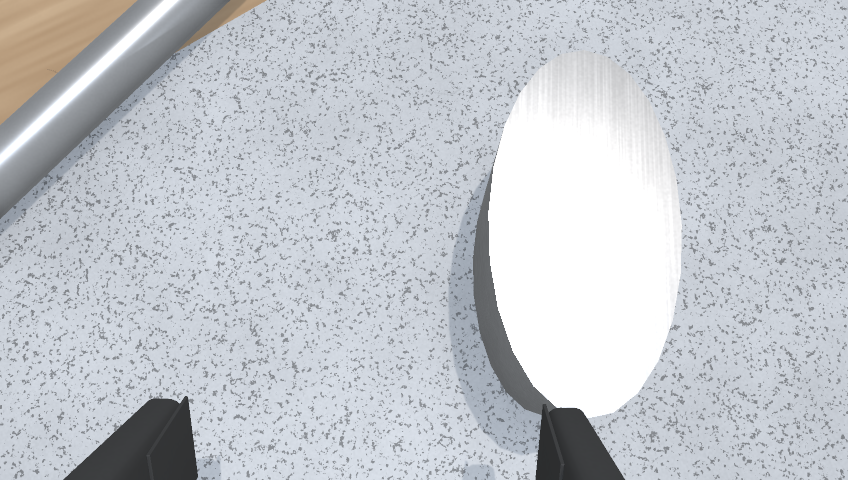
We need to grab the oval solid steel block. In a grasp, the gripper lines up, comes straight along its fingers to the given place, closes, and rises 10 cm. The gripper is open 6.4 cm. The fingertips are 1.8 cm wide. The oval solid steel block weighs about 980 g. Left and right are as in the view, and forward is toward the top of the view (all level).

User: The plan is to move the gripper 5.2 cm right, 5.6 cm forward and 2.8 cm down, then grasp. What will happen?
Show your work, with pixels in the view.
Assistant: Open fingertips: (459, 201) and (711, 206)
Their height above the table: 2.7 cm
Way in: clear.
The fingers overlap it by 2.5 cm from their tips.
Width at the pads: 4.3 cm
Once gripped, the pads press on it head-on.
Weight: about 980 g
Center of mass: (563, 243)
The pads can hold that.
Answer: It's held firmly, and lifts cleanly.

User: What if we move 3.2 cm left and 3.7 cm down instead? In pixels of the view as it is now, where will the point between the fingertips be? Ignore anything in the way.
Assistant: (245, 433)

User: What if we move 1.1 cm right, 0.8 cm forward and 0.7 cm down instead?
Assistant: (425, 396)

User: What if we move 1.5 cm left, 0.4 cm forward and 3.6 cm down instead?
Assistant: (316, 416)

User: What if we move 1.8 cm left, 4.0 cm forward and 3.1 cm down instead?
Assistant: (309, 267)

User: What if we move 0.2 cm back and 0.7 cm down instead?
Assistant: (369, 447)

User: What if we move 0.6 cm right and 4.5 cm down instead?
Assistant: (402, 432)
